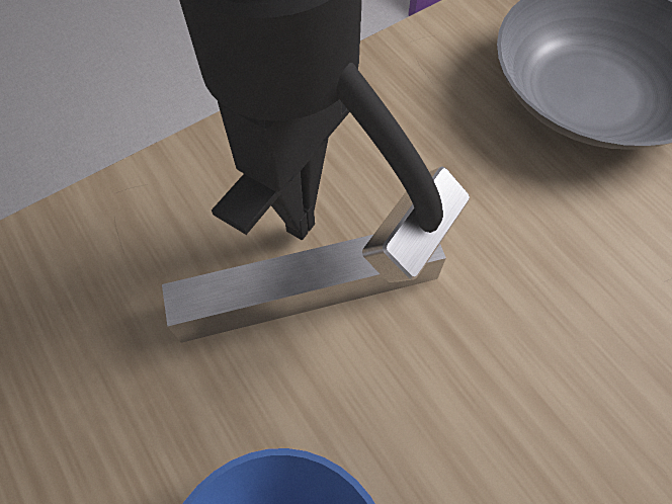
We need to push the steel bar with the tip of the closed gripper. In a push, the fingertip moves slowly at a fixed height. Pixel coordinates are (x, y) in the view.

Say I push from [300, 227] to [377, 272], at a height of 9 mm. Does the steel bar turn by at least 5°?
Yes.
